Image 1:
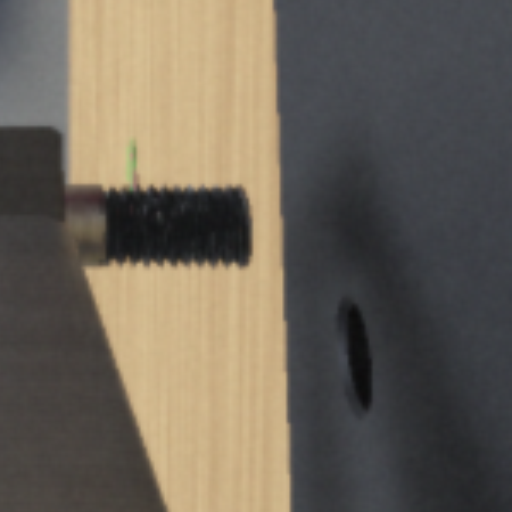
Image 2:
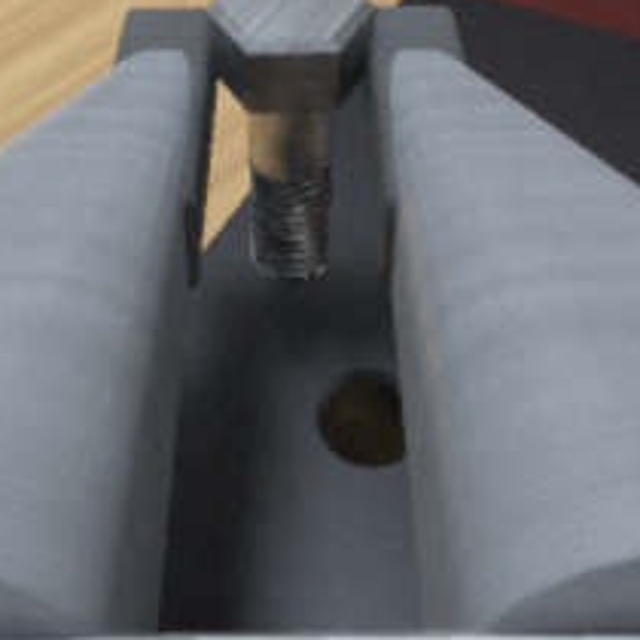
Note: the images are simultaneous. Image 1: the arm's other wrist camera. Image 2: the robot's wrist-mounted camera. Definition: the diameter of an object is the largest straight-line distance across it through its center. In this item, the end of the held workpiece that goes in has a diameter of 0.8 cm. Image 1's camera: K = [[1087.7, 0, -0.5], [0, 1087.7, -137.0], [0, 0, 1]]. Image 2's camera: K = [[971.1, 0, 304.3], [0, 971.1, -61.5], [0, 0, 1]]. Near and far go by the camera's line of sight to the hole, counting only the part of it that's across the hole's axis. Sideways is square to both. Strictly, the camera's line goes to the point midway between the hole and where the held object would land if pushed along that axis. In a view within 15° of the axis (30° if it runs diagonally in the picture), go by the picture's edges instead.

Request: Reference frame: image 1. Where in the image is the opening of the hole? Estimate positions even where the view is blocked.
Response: [353, 356]

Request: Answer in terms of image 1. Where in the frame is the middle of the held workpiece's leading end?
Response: [244, 226]

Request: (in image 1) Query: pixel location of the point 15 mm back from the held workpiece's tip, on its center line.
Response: [90, 225]

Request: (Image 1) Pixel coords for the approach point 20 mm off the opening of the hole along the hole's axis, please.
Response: [117, 355]

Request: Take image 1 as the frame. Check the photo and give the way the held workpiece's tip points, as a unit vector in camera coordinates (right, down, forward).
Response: [1.00, 0.00, -0.01]

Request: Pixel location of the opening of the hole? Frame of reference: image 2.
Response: [368, 416]

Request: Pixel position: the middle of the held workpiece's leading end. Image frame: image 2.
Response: [291, 254]

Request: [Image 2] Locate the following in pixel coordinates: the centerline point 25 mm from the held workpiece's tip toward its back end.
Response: [291, 55]

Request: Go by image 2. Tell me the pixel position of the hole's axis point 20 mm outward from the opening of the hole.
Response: [378, 267]

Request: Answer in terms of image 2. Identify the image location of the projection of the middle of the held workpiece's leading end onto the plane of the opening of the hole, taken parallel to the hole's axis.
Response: [291, 295]

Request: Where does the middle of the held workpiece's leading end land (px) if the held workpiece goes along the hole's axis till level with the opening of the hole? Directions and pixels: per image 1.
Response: [308, 226]

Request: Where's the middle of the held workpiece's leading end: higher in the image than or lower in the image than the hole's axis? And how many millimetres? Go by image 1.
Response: Higher, 11.0 mm

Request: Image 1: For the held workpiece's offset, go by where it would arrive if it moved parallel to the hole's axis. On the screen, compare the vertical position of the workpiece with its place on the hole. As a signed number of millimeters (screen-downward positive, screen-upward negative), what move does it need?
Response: +11.0 mm

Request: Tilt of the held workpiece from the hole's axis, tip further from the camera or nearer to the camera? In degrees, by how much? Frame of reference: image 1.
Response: 0°

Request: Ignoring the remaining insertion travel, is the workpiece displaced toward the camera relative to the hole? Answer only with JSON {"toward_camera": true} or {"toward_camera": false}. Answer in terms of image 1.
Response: {"toward_camera": false}

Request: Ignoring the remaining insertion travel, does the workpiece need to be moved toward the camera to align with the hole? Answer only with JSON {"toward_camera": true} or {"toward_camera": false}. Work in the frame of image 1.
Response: {"toward_camera": true}
